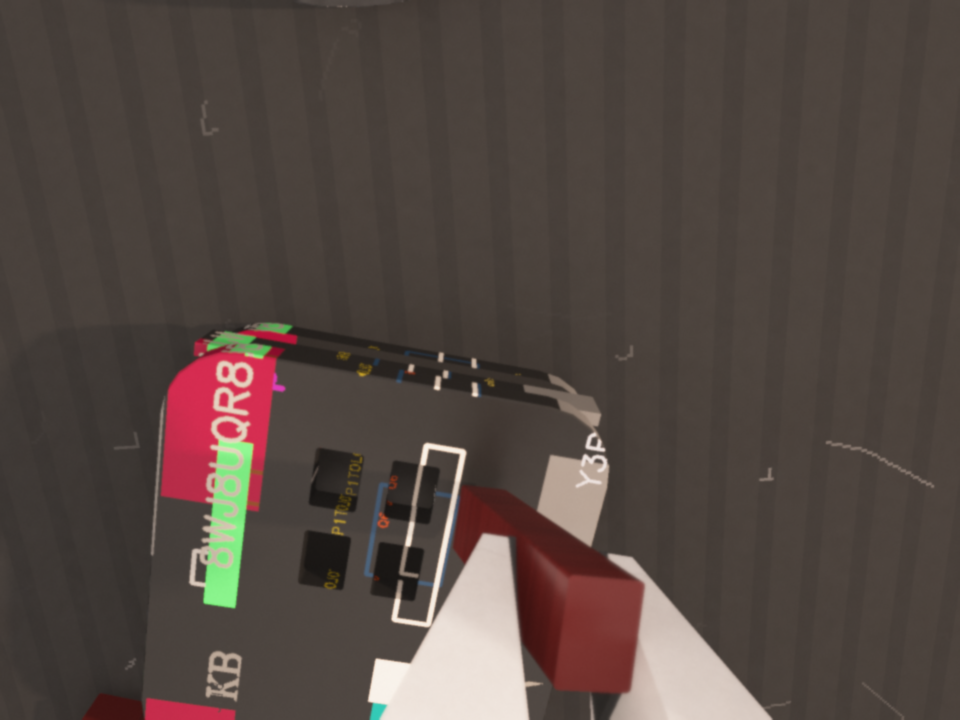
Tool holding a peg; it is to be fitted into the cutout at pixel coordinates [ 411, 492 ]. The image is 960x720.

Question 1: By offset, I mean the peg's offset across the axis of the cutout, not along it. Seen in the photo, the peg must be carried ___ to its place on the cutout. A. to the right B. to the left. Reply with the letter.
B
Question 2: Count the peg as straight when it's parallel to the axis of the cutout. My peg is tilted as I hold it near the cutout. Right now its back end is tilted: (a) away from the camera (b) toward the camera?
b
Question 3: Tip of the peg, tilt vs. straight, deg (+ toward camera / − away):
-18°
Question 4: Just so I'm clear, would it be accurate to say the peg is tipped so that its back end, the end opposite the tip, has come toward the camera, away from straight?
Yes
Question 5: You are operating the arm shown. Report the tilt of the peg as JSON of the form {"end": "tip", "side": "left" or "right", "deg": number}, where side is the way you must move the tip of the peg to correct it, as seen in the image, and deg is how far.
{"end": "tip", "side": "right", "deg": 11}
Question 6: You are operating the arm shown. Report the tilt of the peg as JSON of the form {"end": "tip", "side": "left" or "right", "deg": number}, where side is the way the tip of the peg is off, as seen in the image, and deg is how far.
{"end": "tip", "side": "left", "deg": 11}
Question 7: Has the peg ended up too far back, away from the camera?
Yes
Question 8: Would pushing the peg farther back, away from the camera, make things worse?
Yes
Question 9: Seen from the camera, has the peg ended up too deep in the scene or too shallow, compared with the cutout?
Too deep
